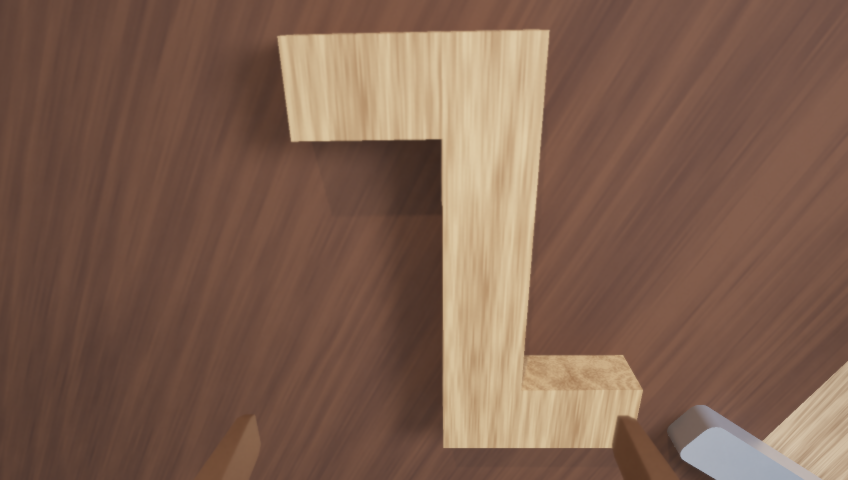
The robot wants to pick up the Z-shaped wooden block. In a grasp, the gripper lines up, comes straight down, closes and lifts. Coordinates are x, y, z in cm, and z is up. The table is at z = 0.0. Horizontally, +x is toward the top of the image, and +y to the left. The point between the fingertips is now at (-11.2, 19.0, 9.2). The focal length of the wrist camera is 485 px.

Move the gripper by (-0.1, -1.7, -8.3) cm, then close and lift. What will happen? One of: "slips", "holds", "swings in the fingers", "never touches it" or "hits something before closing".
holds
